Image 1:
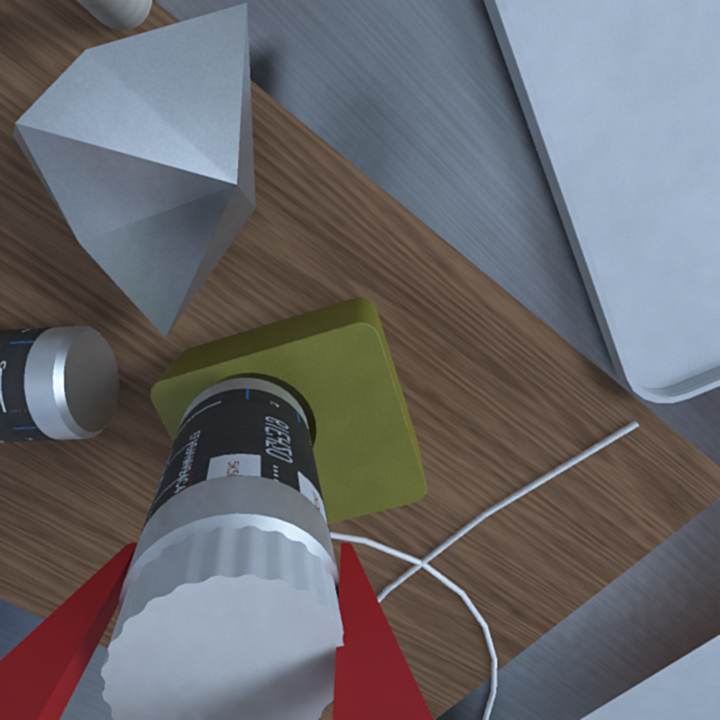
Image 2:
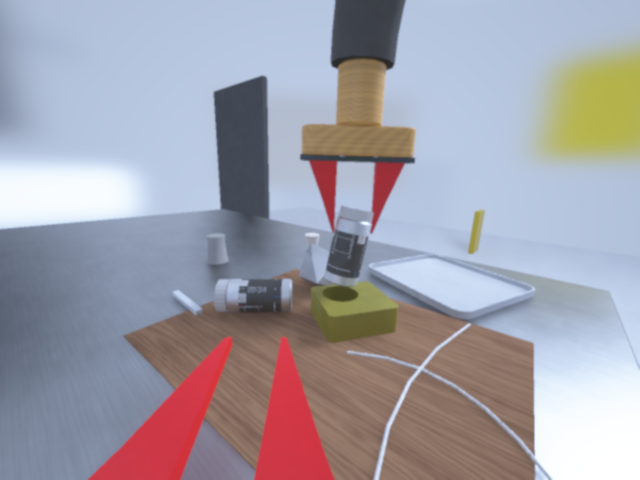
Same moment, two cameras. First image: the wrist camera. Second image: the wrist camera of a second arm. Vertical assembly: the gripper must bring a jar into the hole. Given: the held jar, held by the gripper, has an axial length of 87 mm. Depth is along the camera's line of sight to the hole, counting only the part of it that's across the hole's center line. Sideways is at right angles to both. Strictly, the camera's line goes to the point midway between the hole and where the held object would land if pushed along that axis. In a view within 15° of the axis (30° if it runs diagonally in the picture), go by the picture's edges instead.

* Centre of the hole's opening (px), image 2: (340, 293)
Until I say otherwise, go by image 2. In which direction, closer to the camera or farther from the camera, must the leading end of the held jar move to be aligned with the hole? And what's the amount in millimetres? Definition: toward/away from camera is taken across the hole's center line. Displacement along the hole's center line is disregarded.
Closer, 5 mm
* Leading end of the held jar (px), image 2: (340, 281)
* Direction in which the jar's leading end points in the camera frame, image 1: [-0.18, -0.30, 0.94]
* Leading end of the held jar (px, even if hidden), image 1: (245, 434)
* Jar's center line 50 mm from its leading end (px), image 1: (239, 530)
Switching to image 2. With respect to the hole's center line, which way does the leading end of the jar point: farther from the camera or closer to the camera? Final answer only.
Closer
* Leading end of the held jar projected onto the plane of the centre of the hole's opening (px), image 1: (253, 414)
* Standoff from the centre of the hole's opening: 13 mm
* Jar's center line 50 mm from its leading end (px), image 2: (349, 240)
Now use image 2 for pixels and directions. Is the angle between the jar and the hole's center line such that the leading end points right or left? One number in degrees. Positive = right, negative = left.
-10
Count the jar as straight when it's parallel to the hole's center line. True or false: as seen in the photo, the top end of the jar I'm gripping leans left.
False
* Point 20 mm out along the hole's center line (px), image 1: (243, 461)
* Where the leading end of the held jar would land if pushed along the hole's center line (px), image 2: (339, 291)
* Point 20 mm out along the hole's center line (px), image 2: (341, 277)
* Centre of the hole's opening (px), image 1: (255, 428)
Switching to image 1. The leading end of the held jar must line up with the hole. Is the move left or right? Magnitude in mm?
Right, 2 mm
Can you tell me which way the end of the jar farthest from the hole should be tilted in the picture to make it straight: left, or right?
Left
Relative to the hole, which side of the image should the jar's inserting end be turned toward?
Right
